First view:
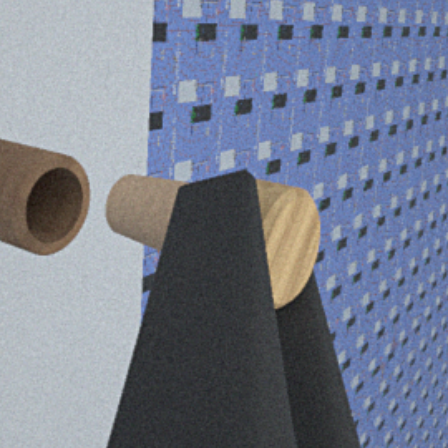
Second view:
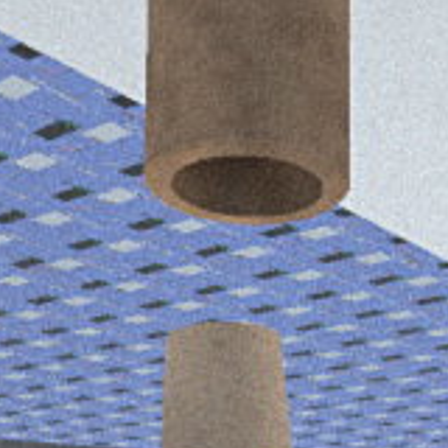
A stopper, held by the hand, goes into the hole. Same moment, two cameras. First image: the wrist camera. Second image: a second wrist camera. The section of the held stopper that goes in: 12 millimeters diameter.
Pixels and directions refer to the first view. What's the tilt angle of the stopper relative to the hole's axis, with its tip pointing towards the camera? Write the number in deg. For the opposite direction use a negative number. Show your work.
If it were straight, the stopper would be seen about 51° from end-on
It's seen about 49° from end-on
Its rear end leans 51 - 49 = 2° closer to the camera, so its tip points farther from the camera
Final answer: -2

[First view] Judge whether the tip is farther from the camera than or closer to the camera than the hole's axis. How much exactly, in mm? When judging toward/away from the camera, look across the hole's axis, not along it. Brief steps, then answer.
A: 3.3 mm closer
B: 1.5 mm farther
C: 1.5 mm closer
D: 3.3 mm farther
The first view: tip at [126, 204], hole at [55, 205]
The second view: tip at [223, 338], hole at [247, 188]
Let g be the gap along the axis, d the offset away from the first view's camera, and s the offset downward in the first view
s ≈ -3.5 mm
In the first view it looks 10.8 mm out along the axis: 0.72 g + 0.7 d + 0.01 s = 10.8
In the second view it looks -1.9 mm across the axis (right is positive): -0.94 d - 0.34 s = -1.9
Solving: g = 11.9 mm, d = 3.3 mm
Final answer: D

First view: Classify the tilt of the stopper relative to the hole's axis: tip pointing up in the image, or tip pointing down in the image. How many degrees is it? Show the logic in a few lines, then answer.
Tip at [126, 204]
30 mm back along its center line: [288, 248]
If it were straight, that would be at [292, 250]
The difference has a component of 0.3 px up in the image
At about 7.36 px/mm, that's 0.3 / 7.36 = 0.0 mm
Its rear end leans asin(0.0 / 30) = 0° that way
Final answer: 0 deg
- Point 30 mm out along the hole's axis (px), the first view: [201, 249]
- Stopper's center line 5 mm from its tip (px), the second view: [225, 394]
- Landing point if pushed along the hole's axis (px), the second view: [225, 207]
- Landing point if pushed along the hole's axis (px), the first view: [74, 189]
